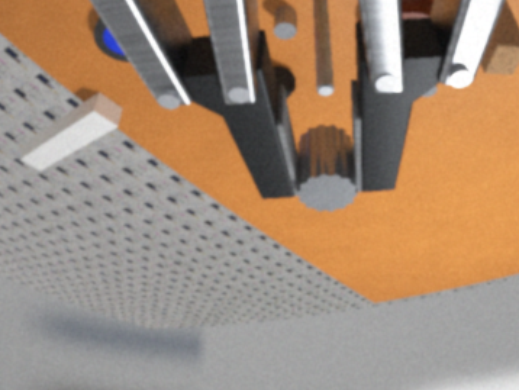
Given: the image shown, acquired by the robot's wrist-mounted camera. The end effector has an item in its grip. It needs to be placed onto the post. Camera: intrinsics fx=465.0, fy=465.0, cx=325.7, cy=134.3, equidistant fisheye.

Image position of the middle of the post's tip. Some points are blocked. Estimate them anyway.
(325, 91)
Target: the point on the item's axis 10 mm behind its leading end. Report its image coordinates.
(326, 169)
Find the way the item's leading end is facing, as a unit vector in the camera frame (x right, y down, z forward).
[-0.03, -0.70, 0.71]
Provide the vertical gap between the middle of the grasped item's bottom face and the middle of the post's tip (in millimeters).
19
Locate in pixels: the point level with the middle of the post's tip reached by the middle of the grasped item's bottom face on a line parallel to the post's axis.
(322, 94)
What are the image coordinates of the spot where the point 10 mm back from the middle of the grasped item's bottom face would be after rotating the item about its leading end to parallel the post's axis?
(326, 173)
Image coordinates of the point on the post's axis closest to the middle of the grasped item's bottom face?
(328, 140)
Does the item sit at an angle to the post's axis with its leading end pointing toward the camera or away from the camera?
Away
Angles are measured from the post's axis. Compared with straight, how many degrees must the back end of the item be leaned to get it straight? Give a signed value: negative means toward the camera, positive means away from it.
+11°
